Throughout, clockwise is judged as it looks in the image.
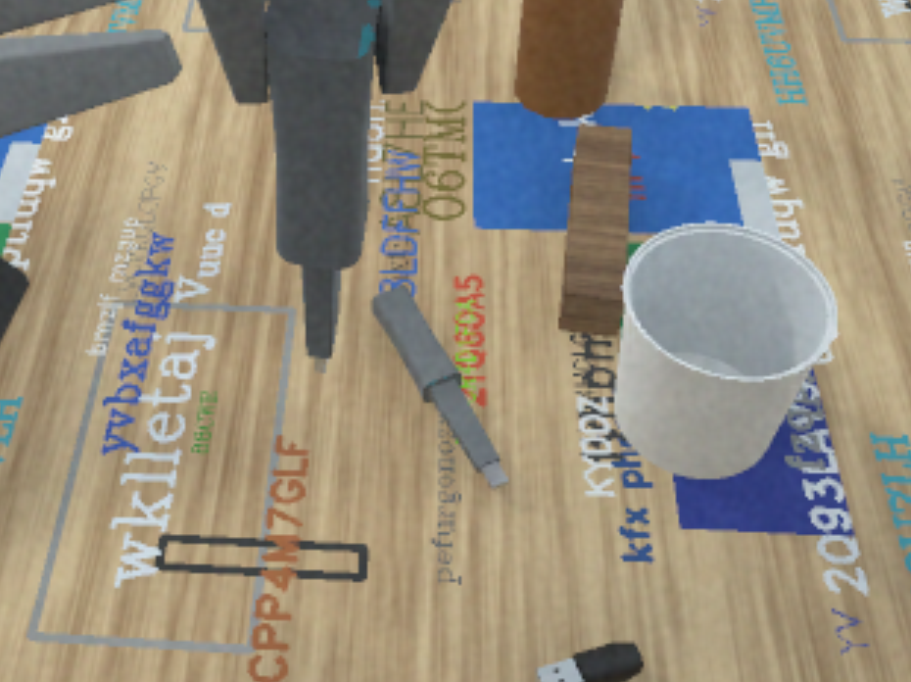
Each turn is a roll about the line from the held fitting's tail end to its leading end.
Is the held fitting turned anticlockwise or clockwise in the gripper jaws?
Clockwise
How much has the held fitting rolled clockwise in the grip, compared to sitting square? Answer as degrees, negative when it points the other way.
+13.7
